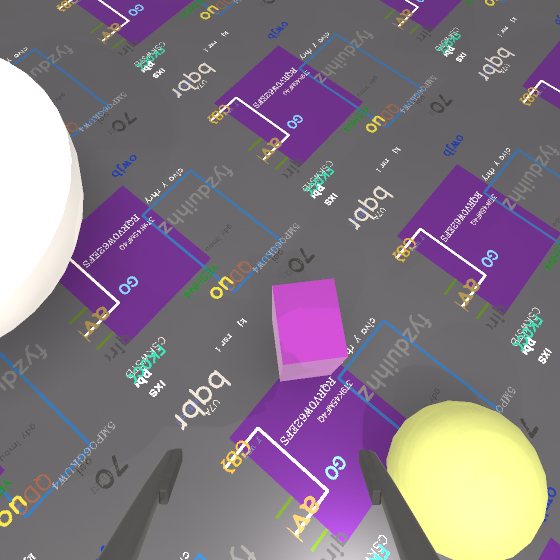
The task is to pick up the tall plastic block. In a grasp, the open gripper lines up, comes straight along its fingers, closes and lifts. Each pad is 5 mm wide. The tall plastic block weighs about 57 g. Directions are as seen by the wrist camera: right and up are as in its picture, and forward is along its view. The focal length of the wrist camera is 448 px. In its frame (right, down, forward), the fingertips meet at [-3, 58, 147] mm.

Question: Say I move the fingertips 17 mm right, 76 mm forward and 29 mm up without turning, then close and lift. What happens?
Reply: It's held firmly, and lifts cleanly.
